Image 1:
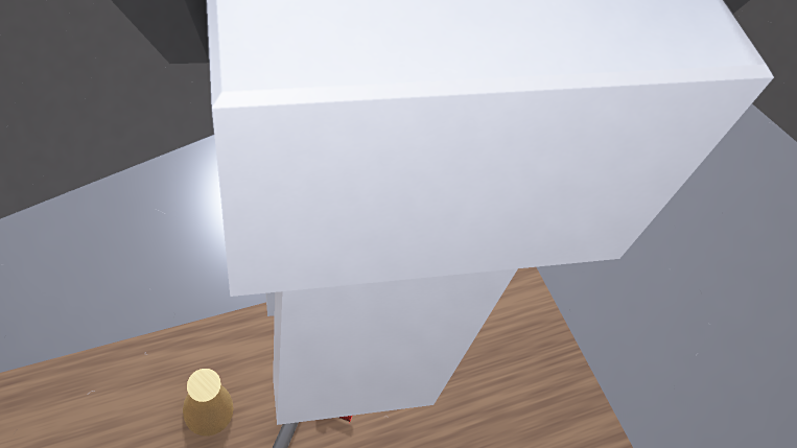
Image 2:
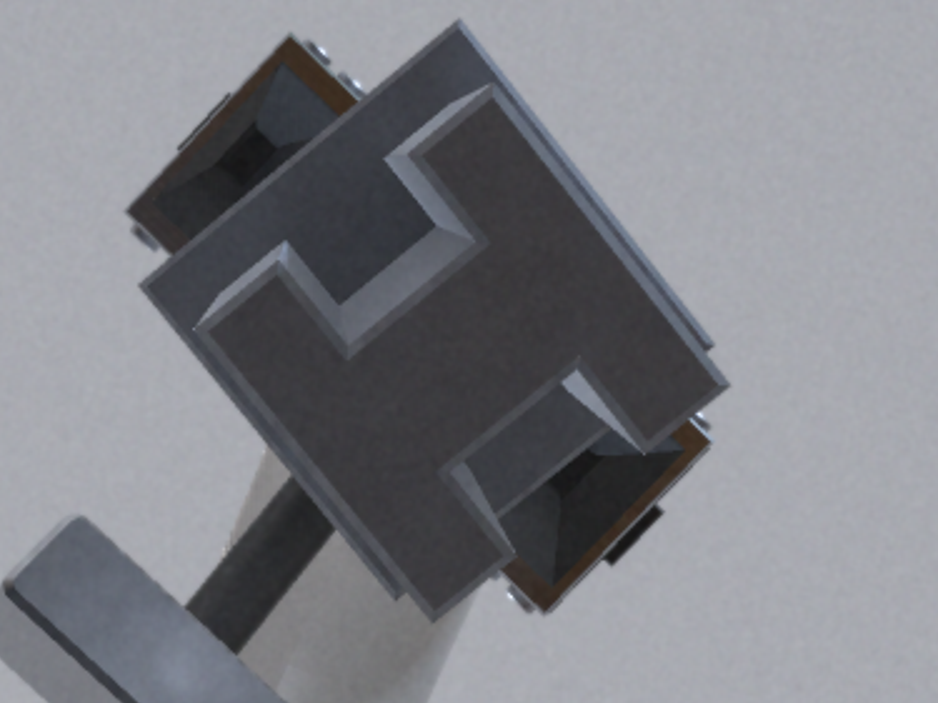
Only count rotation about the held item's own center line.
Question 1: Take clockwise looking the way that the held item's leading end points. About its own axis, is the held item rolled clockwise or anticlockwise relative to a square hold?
Anticlockwise
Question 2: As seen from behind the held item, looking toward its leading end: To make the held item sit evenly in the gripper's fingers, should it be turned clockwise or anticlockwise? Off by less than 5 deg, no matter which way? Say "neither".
Clockwise
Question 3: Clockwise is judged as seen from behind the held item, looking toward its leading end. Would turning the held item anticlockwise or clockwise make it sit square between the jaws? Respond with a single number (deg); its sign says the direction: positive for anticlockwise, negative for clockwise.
-7
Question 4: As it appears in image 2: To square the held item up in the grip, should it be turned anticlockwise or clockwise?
Anticlockwise
